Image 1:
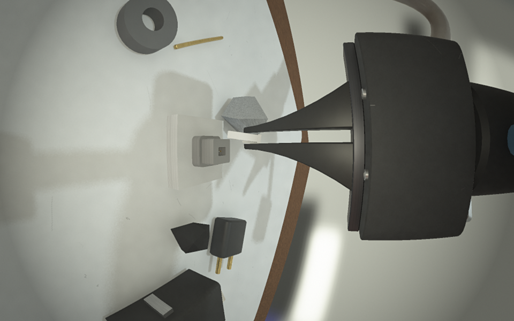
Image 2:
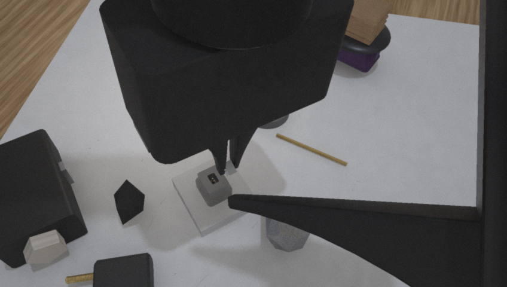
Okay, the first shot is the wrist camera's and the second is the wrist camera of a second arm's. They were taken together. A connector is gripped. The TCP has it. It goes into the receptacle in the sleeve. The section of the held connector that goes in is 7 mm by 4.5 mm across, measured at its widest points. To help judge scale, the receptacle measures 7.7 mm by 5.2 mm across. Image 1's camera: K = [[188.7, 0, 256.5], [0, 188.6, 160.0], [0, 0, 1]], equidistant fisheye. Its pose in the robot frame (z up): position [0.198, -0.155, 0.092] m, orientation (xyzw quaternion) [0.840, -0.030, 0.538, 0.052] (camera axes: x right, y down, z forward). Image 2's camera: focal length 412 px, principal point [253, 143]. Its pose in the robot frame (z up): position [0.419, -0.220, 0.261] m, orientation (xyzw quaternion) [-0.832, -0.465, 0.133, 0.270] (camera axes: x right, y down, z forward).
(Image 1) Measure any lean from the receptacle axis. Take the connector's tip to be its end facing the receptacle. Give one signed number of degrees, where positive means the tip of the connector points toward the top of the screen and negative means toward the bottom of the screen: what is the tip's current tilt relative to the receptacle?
7

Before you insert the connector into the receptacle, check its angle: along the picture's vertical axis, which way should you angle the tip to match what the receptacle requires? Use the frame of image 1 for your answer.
Down

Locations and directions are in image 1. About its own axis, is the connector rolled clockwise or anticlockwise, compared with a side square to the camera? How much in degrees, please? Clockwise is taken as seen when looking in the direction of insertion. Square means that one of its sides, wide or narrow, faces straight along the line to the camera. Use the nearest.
Hard to tell from this view: somewhere between 10 deg clockwise and 26 deg anticlockwise. A closer look or another angle would help.

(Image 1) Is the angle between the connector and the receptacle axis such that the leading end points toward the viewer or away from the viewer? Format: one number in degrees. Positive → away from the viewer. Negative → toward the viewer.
-27

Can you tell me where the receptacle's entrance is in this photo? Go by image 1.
[222, 151]

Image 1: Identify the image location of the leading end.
[228, 134]

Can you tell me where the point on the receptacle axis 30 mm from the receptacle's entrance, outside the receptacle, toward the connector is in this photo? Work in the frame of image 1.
[268, 153]

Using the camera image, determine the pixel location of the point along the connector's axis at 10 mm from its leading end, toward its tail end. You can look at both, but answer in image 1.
[244, 136]

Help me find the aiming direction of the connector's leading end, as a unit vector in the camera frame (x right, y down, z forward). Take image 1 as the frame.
[-0.99, -0.14, -0.05]

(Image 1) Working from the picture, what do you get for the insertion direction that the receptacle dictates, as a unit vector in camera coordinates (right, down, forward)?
[-0.91, -0.06, 0.41]

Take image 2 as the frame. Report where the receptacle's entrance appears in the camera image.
[213, 178]

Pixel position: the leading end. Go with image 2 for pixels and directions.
[227, 170]

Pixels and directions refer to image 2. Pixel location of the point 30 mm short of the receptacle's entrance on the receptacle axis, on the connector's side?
[210, 153]

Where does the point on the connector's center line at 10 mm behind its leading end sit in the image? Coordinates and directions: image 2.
[228, 168]

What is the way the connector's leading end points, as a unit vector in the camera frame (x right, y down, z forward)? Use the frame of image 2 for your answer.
[-0.15, 0.14, 0.98]

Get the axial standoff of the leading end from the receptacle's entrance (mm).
3.7 mm

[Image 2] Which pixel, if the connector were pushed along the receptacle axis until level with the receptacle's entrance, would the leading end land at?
[227, 172]

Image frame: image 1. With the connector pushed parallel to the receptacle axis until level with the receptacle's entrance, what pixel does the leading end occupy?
[223, 134]

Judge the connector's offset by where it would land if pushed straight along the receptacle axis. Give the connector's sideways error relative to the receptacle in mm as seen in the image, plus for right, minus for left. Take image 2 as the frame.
+9.8 mm

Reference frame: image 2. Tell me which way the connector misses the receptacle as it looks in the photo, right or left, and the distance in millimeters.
Right, 9.8 millimeters
